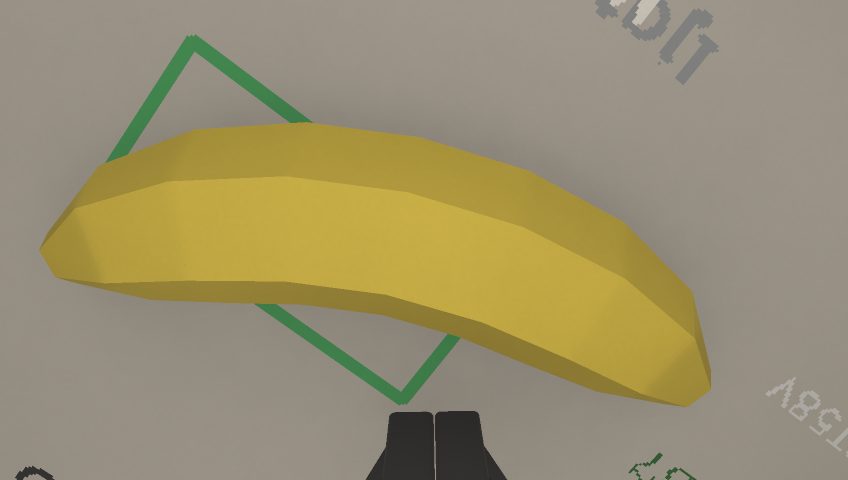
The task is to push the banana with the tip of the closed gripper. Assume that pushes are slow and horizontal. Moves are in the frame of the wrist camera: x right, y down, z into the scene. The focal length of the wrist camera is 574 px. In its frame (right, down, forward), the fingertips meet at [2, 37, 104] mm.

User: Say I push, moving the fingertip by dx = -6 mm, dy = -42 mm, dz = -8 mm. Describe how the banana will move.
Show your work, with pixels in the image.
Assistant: The push goes from [434, 442] to [398, 206].
In the image, it goes mostly up.
The center of mass is at [395, 253].
The push's line passes right of the center of mass.
Pushing up, right of the center of mass, turns it counterclockwise.
Answer: It slides, and turns counterclockwise by about 15° (seen from above).

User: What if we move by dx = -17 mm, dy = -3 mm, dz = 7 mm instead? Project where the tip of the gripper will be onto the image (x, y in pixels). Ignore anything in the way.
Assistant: [346, 414]
